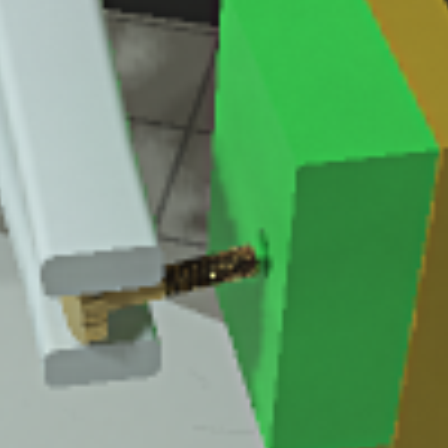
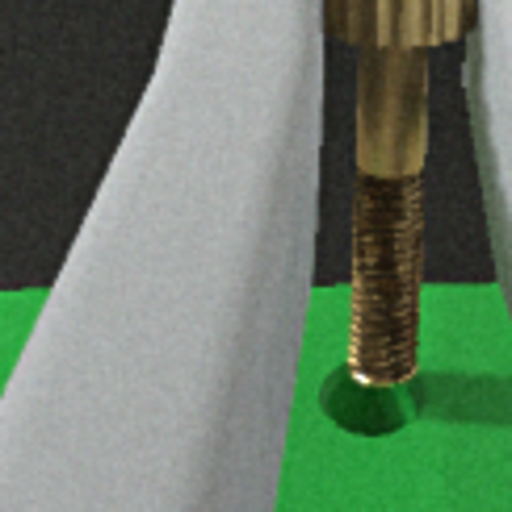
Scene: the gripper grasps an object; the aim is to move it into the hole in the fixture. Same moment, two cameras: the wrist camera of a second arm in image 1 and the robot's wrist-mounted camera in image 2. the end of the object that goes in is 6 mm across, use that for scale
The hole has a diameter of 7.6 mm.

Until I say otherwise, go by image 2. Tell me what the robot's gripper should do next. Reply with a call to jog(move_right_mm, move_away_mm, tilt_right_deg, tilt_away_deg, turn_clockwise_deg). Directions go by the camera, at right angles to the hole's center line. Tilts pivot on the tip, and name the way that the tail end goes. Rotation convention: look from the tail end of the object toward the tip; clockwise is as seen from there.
jog(-0.8, -0.8, 1, -10, 0)
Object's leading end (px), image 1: (253, 259)
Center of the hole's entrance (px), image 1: (263, 252)
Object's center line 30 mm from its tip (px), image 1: (97, 298)
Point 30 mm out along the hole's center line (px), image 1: (99, 270)
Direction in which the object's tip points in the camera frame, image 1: [0.96, -0.21, 0.15]
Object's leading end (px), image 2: (383, 369)
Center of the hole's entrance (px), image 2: (372, 395)
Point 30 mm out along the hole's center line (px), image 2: (390, 81)
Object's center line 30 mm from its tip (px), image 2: (394, 25)
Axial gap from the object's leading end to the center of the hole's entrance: 2.0 mm
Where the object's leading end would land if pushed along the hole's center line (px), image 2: (382, 389)
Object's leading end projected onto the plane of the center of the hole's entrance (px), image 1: (264, 258)

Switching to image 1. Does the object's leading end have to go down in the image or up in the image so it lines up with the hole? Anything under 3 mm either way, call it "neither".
neither
